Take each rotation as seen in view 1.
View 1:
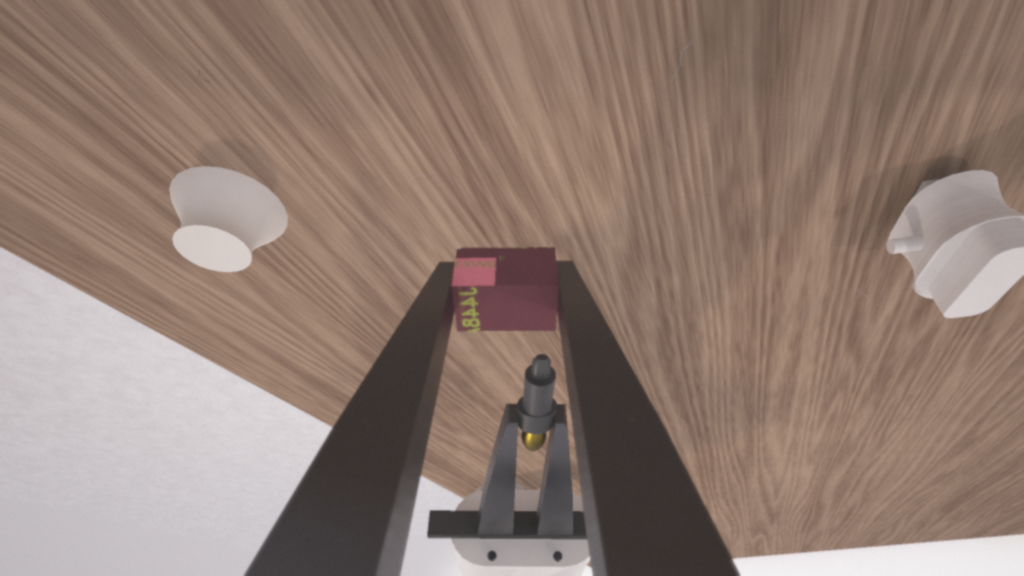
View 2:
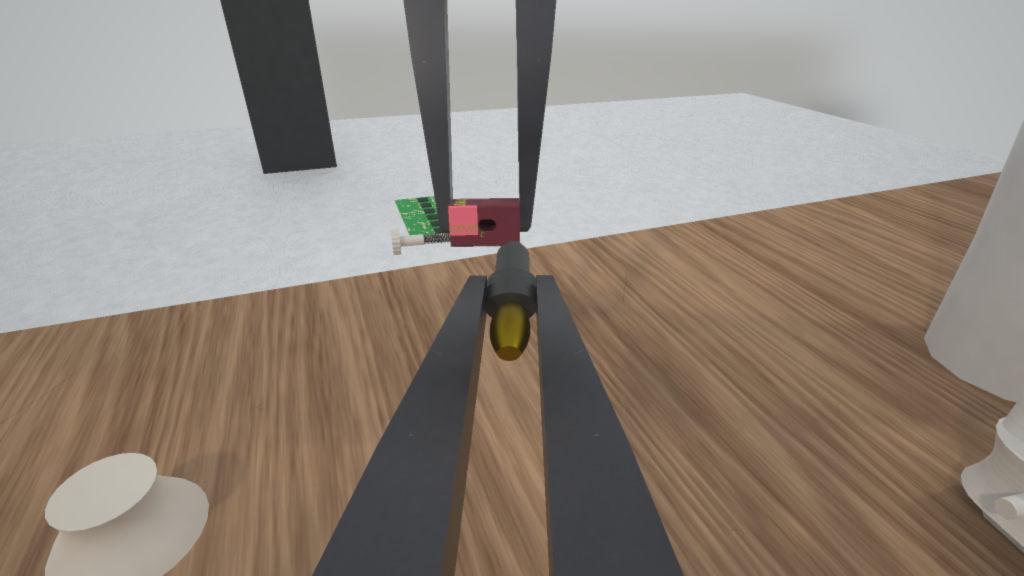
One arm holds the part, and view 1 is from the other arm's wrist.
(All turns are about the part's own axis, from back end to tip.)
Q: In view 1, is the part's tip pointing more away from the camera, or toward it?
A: Toward
